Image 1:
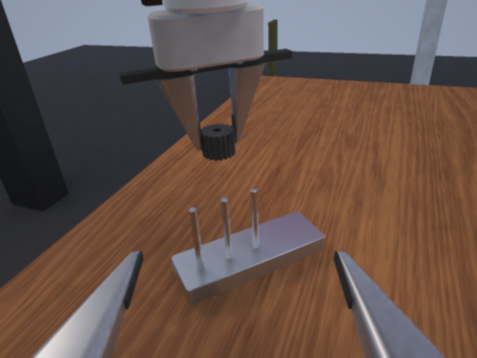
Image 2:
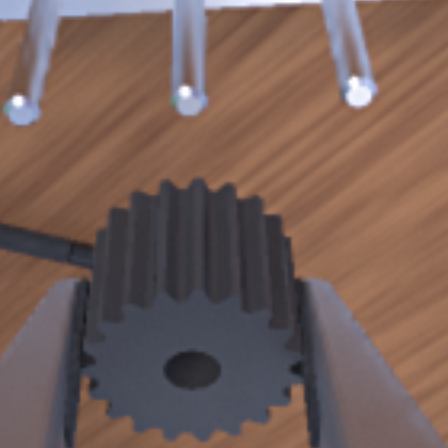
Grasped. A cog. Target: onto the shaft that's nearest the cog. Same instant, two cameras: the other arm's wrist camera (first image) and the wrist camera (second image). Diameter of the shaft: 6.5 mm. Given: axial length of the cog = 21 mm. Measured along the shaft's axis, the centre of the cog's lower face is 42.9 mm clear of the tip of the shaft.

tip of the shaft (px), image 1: (224, 198)
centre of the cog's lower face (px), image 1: (219, 153)
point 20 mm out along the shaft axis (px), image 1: (222, 179)
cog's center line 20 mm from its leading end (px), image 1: (217, 130)
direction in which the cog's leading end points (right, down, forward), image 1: [0.05, 0.85, 0.52]
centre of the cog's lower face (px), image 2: (192, 253)
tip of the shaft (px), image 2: (189, 105)
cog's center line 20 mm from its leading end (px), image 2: (192, 365)
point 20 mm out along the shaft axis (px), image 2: (188, 177)
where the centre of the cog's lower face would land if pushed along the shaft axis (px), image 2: (192, 82)
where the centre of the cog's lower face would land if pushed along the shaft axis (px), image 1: (222, 195)
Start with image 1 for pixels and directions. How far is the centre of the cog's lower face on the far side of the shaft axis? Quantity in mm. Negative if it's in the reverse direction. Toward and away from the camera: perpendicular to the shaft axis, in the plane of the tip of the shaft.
4.9
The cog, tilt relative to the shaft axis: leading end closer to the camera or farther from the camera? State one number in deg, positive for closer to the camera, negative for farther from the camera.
0
